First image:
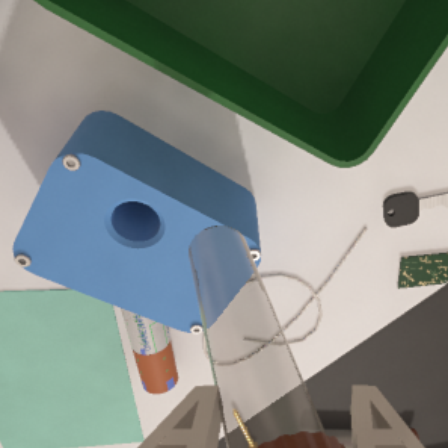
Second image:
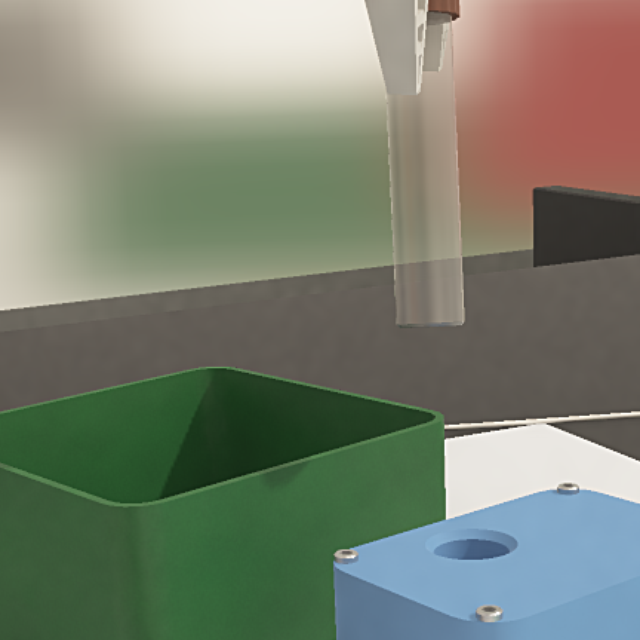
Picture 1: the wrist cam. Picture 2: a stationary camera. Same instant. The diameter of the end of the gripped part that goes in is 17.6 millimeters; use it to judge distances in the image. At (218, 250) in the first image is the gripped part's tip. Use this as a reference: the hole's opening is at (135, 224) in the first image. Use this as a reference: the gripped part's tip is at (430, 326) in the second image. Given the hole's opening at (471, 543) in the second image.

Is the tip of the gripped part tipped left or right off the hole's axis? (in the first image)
Left
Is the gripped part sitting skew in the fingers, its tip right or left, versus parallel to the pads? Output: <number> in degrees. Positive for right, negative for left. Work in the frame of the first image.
-19
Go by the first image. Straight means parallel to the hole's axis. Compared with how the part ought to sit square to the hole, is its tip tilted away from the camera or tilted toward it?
Away from the camera
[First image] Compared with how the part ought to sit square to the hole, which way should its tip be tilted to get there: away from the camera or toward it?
Toward it
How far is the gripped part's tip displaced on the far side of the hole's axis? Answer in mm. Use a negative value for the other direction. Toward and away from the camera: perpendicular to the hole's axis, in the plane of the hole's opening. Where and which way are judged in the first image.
-25.7
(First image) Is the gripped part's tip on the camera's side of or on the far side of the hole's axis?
Camera's side
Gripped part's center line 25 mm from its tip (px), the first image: (232, 297)
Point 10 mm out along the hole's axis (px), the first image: (131, 238)
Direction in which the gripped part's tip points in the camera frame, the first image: [-0.32, -0.52, 0.79]
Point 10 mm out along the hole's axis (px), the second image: (470, 504)
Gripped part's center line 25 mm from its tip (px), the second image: (426, 228)
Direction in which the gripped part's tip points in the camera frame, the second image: [0.05, 1.00, 0.06]
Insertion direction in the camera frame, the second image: [0.04, 0.97, 0.23]
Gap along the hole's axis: 46.2 mm
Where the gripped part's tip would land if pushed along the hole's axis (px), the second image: (434, 497)
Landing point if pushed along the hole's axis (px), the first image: (219, 181)
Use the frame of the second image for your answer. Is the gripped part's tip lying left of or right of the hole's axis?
Left
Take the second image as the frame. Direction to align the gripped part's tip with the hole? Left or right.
Right
